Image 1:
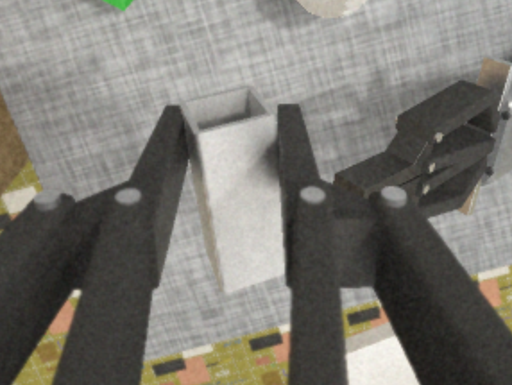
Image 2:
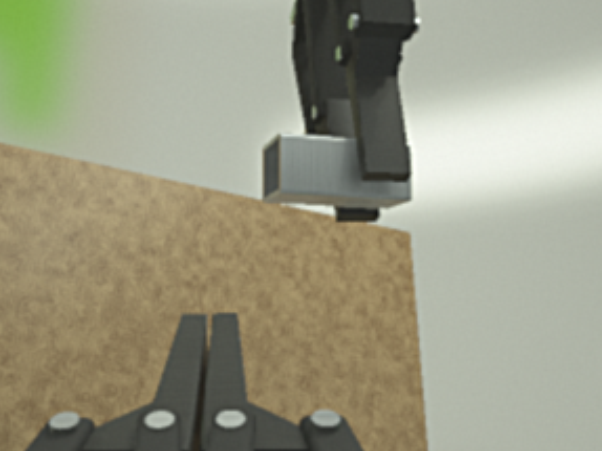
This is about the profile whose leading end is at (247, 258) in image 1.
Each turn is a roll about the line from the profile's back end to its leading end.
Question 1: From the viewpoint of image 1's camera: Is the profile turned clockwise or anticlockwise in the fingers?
anticlockwise
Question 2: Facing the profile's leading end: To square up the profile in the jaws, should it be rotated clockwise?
no
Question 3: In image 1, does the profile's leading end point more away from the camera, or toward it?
away
